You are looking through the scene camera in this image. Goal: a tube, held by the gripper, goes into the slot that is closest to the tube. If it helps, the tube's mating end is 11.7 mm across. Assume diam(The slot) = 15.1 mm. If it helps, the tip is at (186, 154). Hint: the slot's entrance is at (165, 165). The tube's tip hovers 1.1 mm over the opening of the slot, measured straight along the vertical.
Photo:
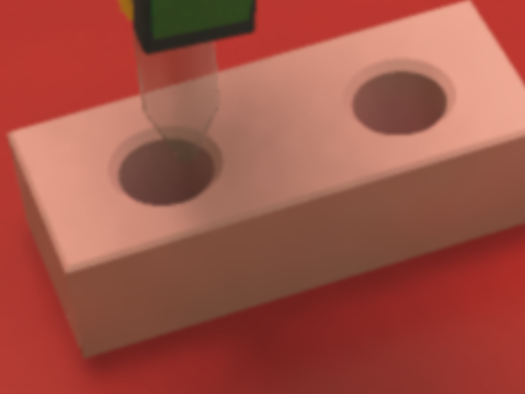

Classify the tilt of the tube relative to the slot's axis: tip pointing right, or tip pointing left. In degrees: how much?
1 deg left
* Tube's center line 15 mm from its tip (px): (178, 79)
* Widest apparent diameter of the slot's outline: 97 px
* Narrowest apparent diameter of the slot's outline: 67 px
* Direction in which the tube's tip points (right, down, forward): [0.03, 0.61, 0.80]
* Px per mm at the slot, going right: 6.5
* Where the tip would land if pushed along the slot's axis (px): (187, 159)
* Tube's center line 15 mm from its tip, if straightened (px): (176, 80)
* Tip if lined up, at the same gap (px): (164, 160)
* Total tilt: 1 deg
